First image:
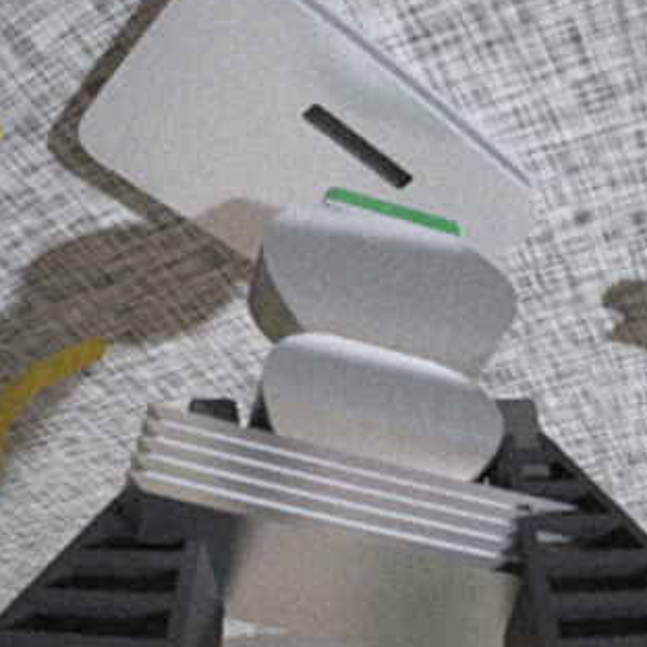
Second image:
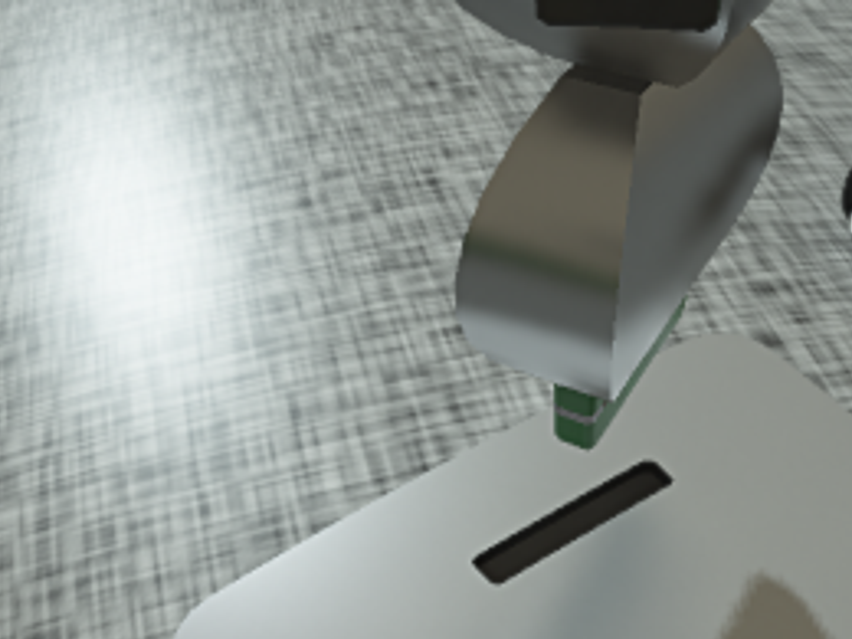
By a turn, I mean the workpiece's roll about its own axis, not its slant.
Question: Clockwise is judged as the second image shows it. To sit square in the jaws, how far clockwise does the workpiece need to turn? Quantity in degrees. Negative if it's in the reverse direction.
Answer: -16
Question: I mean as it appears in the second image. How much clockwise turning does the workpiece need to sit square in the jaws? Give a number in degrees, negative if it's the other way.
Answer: -16
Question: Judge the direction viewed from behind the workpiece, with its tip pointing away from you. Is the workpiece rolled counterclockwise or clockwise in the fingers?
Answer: clockwise
